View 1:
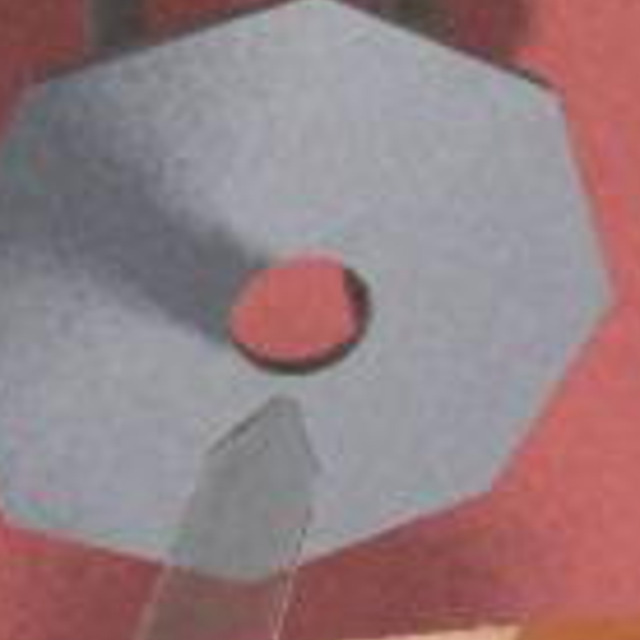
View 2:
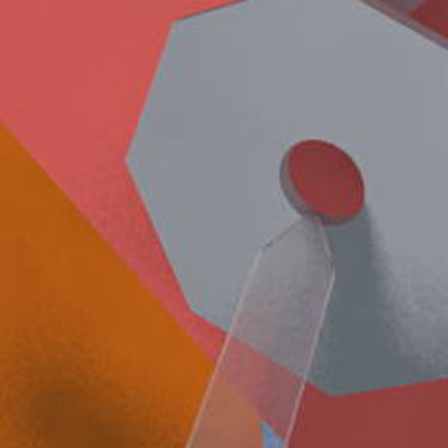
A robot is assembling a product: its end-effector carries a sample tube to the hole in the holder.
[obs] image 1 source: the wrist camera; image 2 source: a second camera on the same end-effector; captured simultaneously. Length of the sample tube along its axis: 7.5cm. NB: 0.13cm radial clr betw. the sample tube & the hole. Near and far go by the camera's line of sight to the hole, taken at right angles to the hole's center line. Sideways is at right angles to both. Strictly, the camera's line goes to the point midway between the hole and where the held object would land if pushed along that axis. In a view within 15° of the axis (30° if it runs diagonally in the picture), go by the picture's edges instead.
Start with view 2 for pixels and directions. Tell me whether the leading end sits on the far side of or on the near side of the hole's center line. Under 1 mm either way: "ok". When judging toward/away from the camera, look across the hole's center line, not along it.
near side
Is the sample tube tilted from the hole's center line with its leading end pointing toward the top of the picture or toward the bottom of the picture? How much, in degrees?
18° up
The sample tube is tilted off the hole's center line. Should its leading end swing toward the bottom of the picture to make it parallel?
yes
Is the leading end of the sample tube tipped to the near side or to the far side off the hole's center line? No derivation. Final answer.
far side
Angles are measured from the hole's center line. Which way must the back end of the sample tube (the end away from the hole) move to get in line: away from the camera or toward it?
Away from the camera
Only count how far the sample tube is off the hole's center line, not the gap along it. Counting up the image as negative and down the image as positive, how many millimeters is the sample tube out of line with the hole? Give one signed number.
+2.2 mm
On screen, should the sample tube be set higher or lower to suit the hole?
higher
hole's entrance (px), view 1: [301, 317]
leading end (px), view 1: [284, 406]
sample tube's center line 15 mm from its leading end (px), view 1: [235, 556]
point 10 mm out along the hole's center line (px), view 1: [318, 396]
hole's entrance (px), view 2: [321, 183]
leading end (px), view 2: [310, 221]
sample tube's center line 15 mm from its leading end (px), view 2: [277, 324]
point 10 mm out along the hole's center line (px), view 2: [276, 227]
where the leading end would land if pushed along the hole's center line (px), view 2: [345, 186]
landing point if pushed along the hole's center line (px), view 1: [272, 342]
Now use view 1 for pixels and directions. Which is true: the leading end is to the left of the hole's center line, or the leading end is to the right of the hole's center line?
left
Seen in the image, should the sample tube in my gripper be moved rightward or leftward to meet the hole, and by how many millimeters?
Rightward, 2.5 mm
